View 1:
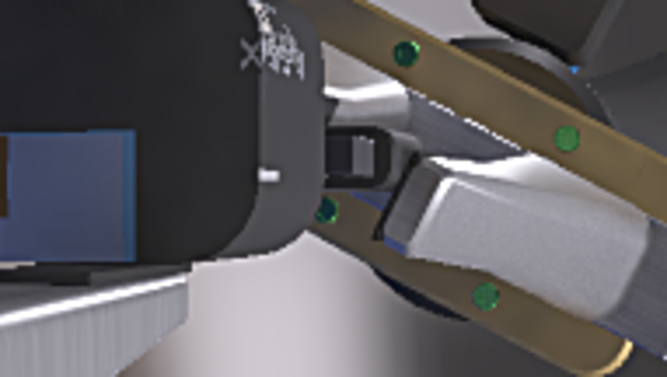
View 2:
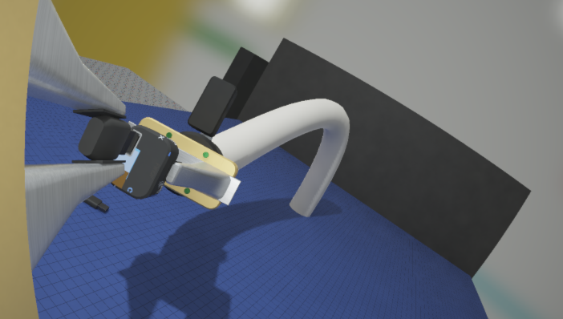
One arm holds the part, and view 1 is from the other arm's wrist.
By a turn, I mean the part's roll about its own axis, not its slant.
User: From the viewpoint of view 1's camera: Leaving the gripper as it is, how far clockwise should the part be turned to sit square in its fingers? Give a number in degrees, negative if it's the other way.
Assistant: 28
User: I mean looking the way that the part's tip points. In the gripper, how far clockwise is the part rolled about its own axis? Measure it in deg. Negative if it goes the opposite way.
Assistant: 28
